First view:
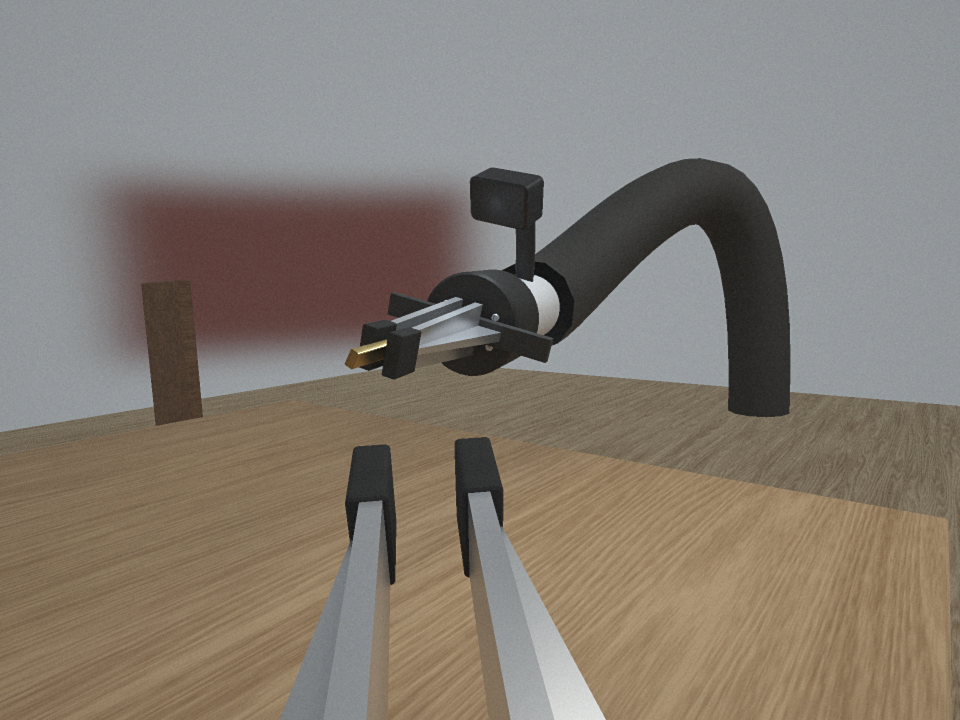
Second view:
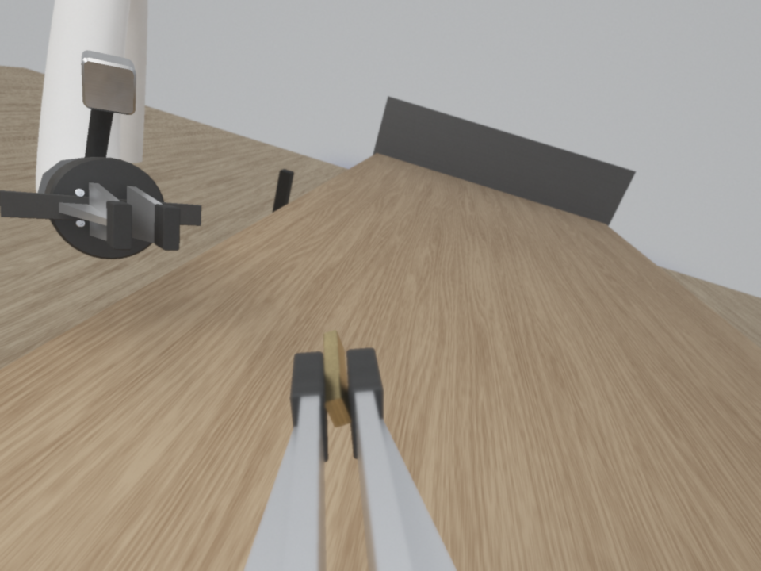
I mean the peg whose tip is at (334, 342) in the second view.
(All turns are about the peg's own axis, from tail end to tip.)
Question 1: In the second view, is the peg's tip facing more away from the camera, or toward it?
Away

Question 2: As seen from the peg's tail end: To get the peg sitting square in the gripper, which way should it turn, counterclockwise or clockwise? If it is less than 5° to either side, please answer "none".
Clockwise
